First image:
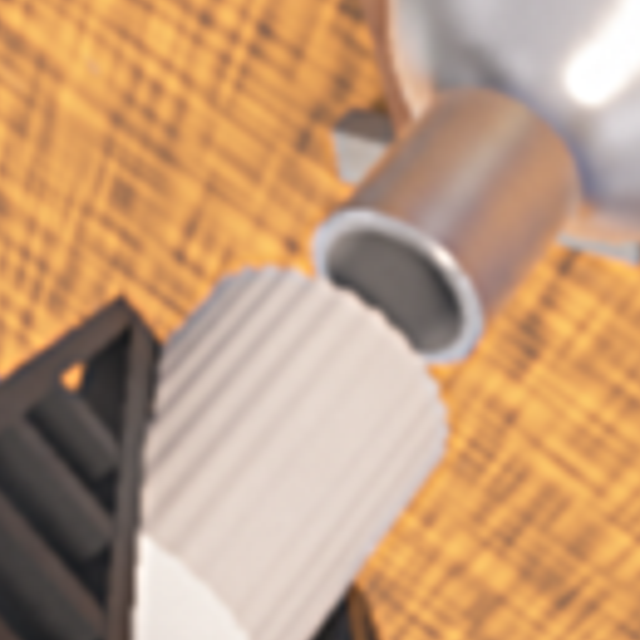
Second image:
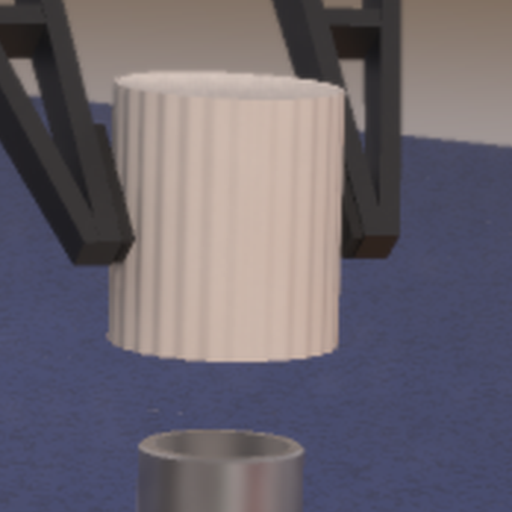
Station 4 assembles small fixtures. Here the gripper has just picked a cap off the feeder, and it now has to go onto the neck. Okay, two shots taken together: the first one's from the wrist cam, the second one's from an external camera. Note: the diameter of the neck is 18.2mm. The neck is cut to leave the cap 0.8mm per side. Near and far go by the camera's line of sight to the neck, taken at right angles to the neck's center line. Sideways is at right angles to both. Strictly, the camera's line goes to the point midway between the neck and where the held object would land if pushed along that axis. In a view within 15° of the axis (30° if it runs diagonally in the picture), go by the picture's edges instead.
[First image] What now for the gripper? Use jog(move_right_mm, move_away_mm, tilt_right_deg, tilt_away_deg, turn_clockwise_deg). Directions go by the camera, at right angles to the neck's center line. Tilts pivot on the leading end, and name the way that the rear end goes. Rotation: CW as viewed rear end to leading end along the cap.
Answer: jog(0.1, 0.0, 0, 0, 0)
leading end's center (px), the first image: (325, 375)
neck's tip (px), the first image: (393, 292)
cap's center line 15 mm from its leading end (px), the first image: (231, 492)
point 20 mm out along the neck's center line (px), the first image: (275, 439)
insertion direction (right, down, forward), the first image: [0.52, -0.66, 0.54]
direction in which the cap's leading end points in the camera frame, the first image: [0.52, -0.66, 0.54]
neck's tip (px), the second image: (221, 444)
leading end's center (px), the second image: (223, 342)
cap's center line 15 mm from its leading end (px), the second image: (226, 209)
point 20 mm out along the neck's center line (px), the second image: (226, 268)
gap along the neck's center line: 1.2 cm
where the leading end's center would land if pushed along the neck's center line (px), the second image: (220, 444)
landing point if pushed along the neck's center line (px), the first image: (392, 291)
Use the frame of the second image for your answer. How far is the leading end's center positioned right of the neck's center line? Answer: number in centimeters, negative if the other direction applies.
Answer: 0.0
